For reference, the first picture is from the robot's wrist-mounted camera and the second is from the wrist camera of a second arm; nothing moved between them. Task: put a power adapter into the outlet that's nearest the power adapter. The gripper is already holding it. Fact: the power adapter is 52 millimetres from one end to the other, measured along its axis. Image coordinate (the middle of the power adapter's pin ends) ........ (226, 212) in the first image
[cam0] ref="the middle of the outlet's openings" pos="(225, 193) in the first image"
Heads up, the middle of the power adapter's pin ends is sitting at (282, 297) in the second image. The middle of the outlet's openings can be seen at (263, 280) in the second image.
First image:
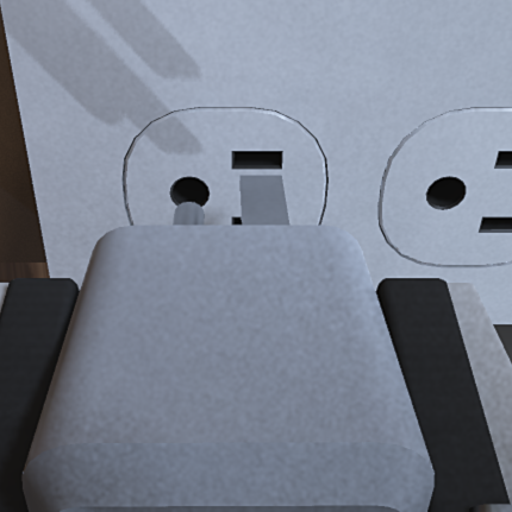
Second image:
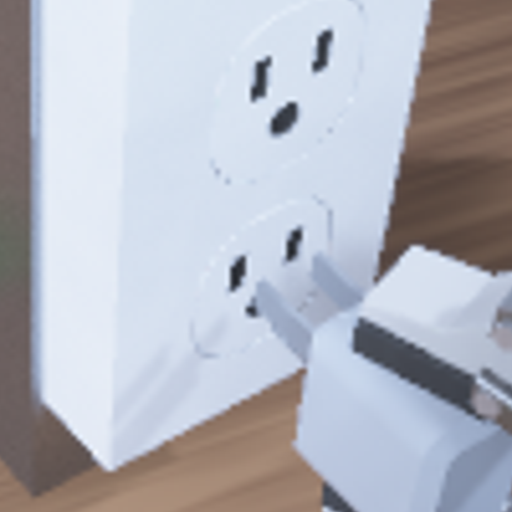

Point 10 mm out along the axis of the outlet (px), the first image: (225, 229)
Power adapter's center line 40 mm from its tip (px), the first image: (228, 442)
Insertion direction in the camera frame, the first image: [0.00, -0.48, 0.88]
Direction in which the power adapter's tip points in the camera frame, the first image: [0.00, -0.48, 0.88]
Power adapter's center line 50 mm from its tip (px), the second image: (470, 477)
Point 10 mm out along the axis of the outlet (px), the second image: (298, 313)
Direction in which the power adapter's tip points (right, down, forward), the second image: [-0.58, -0.67, 0.46]
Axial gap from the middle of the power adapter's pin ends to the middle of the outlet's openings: 5.6 mm
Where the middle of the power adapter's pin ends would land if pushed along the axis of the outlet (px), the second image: (263, 279)
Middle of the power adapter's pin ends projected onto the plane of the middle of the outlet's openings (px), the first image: (226, 193)
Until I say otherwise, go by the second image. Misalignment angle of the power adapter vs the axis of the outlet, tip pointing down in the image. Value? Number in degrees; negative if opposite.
0.1
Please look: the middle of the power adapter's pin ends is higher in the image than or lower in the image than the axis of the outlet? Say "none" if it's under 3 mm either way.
none
